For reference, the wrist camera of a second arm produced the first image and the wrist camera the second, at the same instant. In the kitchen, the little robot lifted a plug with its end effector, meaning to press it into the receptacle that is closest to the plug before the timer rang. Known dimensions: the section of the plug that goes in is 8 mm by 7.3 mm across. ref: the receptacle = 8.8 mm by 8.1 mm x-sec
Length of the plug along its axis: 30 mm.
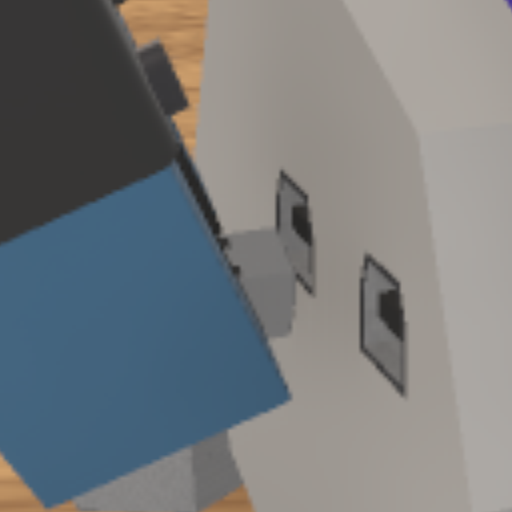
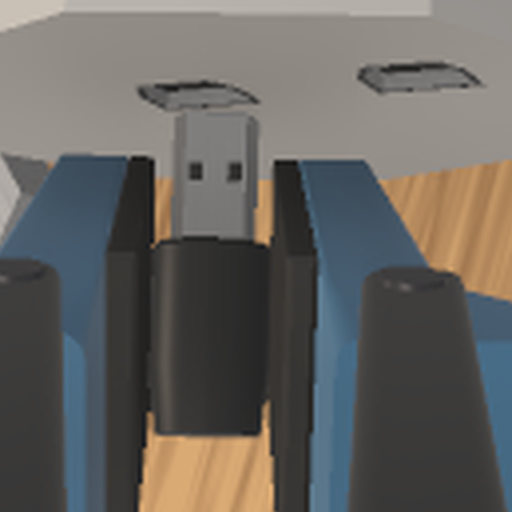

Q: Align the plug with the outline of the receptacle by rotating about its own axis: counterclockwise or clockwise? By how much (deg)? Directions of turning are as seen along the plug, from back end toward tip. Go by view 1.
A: 24° counterclockwise
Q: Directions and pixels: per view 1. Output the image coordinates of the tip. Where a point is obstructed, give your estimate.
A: (282, 276)
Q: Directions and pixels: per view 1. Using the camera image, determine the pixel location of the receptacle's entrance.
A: (294, 229)
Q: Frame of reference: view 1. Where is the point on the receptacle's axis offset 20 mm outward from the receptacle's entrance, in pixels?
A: (76, 263)
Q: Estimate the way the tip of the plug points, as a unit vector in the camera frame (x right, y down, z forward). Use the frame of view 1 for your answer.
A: [0.93, -0.19, 0.32]
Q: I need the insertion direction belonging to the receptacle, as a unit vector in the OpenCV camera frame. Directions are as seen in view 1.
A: [0.92, -0.19, 0.33]
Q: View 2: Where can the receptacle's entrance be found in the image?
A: (193, 95)
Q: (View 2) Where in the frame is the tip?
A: (216, 119)
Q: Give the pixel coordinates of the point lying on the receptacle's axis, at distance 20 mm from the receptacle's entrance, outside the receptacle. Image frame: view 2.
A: (188, 311)
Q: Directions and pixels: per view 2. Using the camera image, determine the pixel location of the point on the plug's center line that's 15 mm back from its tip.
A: (211, 277)
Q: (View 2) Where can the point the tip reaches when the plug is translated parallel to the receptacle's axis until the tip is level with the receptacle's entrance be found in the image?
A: (217, 104)
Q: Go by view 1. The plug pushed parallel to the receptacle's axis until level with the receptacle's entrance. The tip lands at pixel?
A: (298, 274)
